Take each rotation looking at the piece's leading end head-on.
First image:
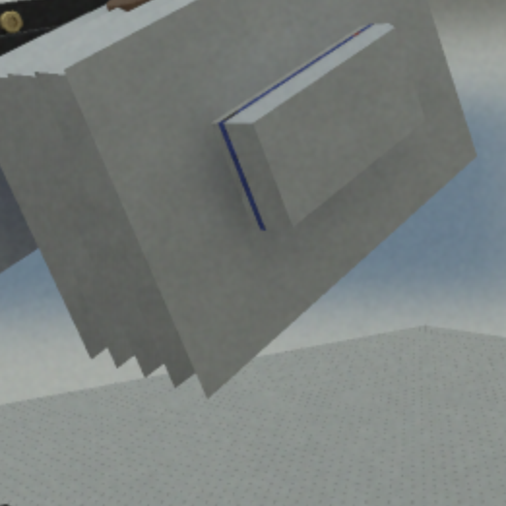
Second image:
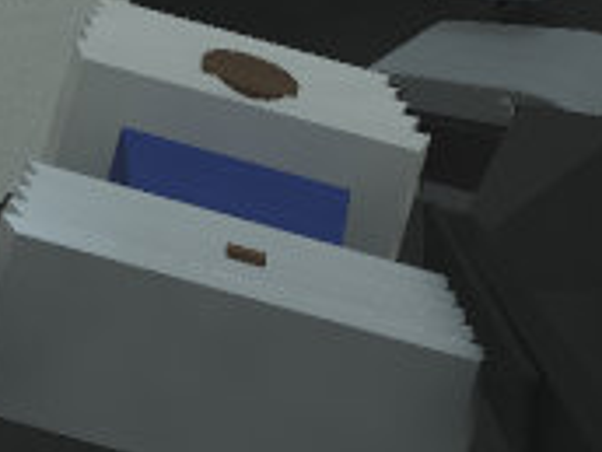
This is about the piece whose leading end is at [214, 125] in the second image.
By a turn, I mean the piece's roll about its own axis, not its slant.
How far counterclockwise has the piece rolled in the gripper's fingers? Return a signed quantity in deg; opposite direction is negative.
+15

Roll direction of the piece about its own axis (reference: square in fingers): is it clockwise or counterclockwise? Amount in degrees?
15° counterclockwise
